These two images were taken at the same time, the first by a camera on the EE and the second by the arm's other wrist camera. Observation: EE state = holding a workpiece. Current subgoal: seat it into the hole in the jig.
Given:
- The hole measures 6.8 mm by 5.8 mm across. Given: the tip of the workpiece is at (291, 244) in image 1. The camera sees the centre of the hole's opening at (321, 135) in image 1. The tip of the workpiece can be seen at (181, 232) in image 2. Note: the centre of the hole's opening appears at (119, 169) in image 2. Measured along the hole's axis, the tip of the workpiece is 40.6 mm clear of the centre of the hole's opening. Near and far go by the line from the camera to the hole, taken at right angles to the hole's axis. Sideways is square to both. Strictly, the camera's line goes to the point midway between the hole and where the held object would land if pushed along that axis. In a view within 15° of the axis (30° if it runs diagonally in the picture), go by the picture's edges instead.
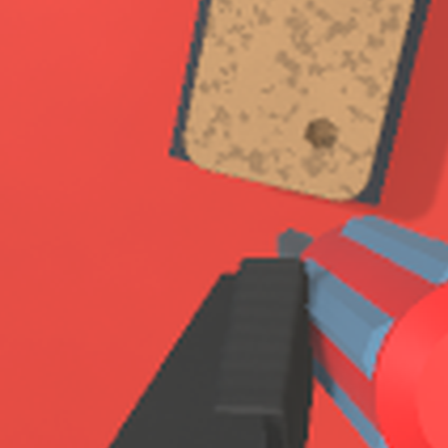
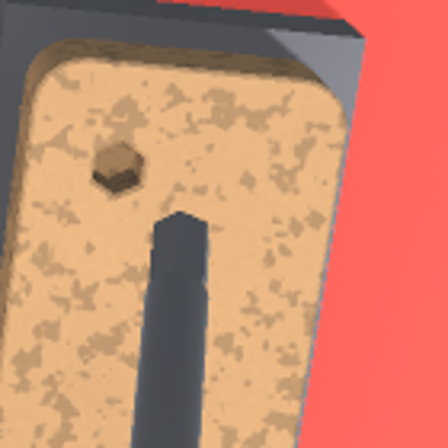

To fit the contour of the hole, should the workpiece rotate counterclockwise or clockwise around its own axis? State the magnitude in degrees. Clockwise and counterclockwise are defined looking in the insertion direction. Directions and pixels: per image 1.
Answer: 13.4 degrees clockwise
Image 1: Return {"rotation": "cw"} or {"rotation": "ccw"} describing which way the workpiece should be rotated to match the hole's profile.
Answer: {"rotation": "cw"}
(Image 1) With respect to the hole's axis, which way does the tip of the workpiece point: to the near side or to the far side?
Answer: Far side
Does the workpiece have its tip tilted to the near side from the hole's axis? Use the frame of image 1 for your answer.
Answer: No
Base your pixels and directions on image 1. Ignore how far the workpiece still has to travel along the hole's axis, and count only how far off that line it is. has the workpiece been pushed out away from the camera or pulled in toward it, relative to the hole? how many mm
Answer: pushed out away from the camera, 5.8 mm
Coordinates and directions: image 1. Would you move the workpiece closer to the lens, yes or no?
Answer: Yes
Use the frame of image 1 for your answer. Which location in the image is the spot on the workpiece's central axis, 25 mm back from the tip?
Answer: (309, 257)
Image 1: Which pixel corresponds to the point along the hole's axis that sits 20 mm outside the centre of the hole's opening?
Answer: (310, 172)
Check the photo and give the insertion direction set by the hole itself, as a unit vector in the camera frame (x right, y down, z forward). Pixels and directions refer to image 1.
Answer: [-0.03, -0.40, 0.92]
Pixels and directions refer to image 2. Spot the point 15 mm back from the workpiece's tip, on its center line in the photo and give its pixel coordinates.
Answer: (174, 331)
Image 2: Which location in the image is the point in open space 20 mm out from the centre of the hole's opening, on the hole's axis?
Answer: (143, 222)
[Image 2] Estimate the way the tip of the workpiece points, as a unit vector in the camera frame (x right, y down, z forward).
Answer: [0.16, -0.56, 0.81]
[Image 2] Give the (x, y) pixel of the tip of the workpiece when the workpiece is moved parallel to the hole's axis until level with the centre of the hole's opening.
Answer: (125, 122)
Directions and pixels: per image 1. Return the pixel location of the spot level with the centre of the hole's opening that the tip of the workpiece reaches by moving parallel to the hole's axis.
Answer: (314, 161)
